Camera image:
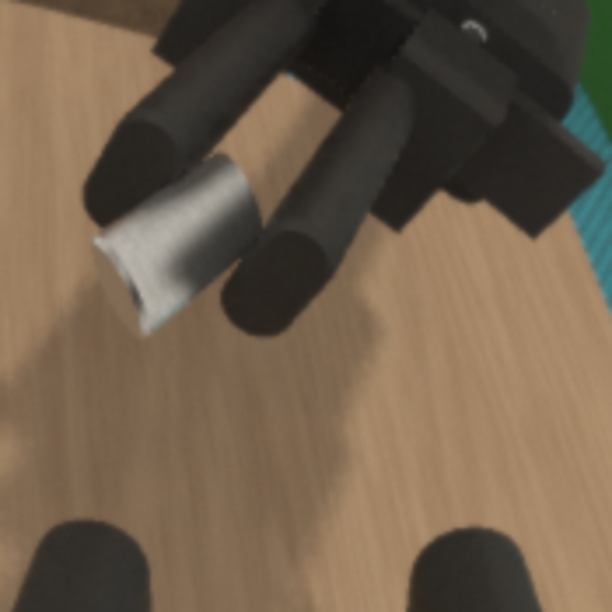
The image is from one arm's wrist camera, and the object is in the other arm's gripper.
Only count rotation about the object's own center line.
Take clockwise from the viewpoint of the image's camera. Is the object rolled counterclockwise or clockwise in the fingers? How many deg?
Clockwise, 30°
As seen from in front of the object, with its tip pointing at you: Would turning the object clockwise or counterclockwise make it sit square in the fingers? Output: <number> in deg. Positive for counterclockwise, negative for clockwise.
30
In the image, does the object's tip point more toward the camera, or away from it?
Toward
